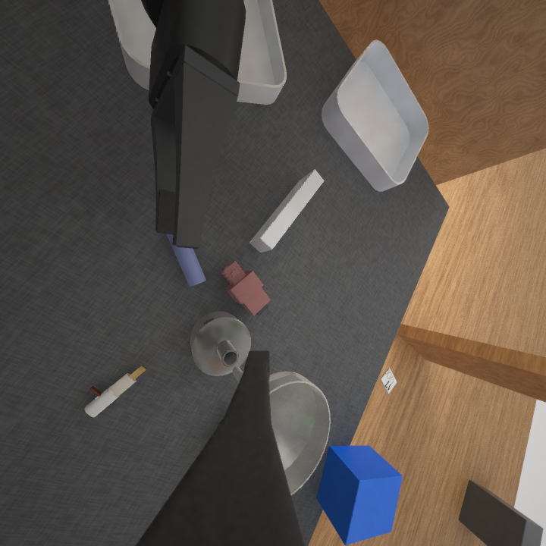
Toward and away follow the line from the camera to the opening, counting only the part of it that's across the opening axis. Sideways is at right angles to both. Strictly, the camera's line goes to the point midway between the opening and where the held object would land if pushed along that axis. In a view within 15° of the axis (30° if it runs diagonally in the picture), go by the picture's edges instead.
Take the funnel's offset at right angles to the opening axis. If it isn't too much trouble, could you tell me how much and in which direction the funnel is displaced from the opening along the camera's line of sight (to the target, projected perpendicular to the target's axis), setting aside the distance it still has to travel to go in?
9.1 mm away from the camera
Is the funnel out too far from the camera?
Yes
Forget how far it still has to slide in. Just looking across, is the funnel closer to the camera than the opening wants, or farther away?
farther away
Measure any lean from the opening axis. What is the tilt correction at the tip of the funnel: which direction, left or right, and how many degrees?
Right, 3.1°
